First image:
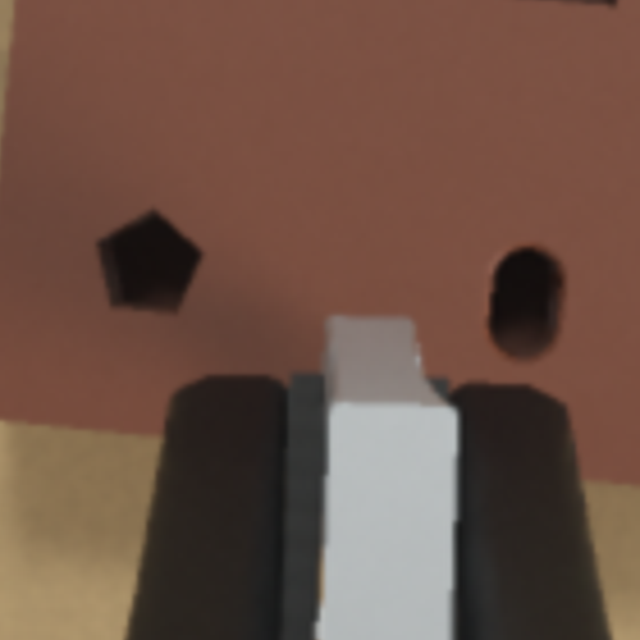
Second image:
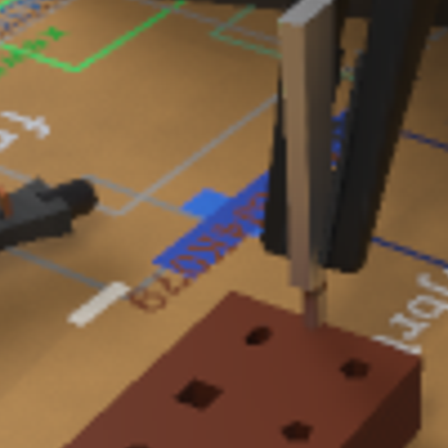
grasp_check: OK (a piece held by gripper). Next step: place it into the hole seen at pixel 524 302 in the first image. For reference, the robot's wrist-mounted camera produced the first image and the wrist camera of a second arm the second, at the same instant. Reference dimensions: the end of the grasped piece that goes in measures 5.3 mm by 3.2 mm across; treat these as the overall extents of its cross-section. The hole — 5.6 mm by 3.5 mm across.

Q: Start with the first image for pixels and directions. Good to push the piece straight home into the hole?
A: No. Twist the piece 4° clockwise, as seen from its tail end. Shift the piece 8.1 mm right and 5.3 mm toward the top of the picture. Then push it straight in.
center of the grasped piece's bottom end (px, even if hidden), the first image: (363, 410)
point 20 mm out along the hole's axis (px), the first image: (545, 314)
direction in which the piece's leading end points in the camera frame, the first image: [0.01, -0.04, 1.00]
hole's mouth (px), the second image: (258, 335)
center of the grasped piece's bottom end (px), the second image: (314, 320)
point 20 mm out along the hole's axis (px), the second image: (253, 236)
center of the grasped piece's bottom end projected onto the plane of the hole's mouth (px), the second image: (315, 329)
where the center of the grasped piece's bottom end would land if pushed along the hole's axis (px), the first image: (363, 408)
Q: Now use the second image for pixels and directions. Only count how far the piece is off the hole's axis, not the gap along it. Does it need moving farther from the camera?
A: No.
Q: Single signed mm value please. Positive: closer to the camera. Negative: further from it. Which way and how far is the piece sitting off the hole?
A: -0.9
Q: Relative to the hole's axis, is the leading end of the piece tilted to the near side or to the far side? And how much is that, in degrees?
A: near side, 2°
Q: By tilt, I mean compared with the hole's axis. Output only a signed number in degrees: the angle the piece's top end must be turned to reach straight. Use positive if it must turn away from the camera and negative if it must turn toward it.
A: -2
